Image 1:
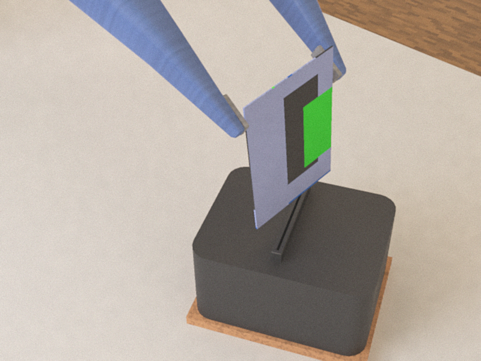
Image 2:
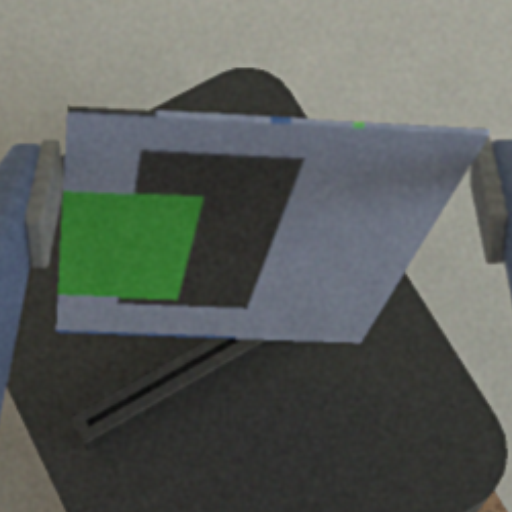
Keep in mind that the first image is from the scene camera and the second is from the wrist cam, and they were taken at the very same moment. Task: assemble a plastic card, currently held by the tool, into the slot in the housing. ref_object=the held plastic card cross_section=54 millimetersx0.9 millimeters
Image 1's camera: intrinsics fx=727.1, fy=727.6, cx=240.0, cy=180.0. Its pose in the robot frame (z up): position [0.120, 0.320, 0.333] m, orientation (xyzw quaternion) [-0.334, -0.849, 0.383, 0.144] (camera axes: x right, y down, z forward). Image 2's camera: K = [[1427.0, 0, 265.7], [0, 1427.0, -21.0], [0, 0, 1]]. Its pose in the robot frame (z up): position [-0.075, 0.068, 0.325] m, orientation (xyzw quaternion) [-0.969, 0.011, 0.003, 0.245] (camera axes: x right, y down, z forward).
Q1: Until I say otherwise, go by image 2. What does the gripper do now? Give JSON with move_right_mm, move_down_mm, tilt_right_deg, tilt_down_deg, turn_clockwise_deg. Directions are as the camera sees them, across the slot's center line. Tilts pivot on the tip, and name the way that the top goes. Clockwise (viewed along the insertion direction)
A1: {"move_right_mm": 1.4, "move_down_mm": -0.3, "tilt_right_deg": -9, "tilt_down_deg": 4, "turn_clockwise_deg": -29}
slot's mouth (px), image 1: [292, 214]
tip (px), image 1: [294, 199]
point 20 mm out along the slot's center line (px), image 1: [293, 186]
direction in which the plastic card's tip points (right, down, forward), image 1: [0.08, 0.64, 0.76]
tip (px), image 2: [210, 335]
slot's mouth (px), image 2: [220, 347]
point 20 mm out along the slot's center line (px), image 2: [215, 318]
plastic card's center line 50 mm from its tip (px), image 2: [246, 228]
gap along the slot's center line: 10 mm
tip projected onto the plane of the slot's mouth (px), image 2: [212, 349]
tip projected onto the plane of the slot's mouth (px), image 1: [293, 212]
